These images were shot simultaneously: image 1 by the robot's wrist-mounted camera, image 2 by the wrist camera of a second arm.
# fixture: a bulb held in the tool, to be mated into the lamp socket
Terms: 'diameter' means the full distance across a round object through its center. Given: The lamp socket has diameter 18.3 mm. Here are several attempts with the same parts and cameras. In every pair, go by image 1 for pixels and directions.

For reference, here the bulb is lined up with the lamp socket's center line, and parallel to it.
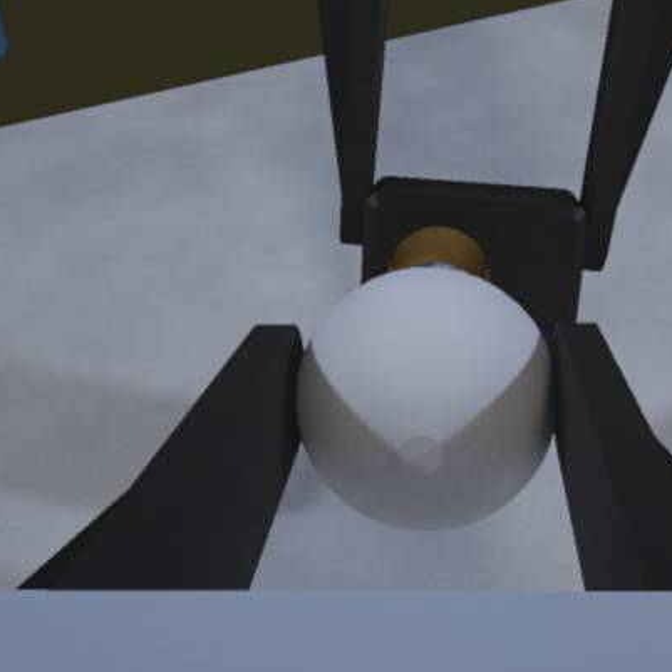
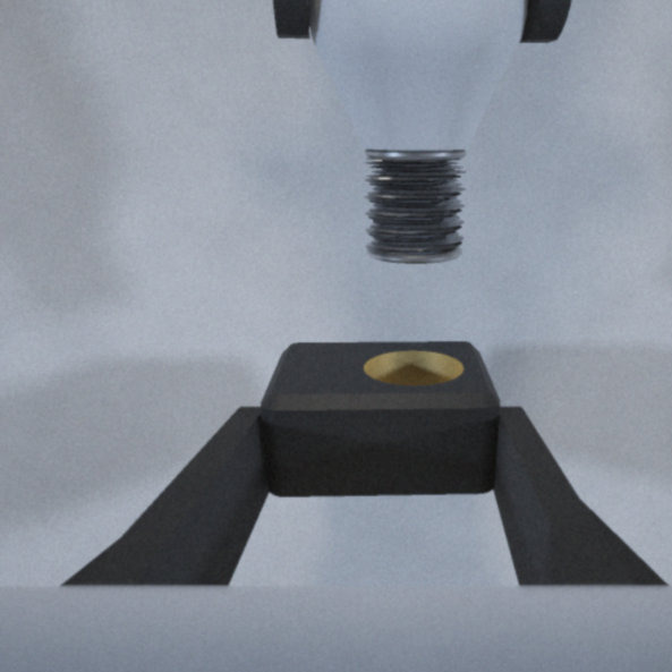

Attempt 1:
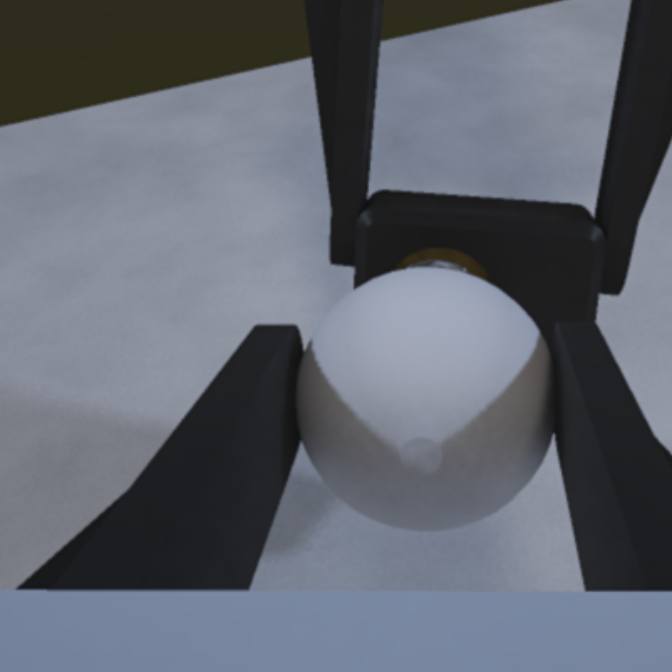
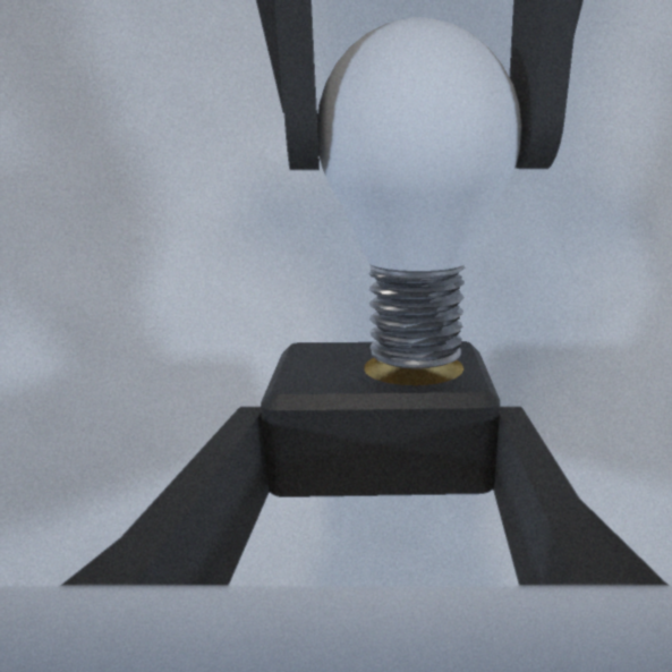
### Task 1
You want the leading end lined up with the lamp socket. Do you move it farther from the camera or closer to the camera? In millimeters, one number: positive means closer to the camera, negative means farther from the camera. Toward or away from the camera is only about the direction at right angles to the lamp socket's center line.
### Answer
0.3
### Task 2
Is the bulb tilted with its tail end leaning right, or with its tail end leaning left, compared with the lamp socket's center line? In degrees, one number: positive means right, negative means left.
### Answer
0
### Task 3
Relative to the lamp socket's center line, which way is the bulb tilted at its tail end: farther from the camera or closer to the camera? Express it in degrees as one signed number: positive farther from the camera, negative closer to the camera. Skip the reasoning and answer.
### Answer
1
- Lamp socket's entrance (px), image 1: (438, 301)
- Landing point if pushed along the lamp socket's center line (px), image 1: (436, 303)
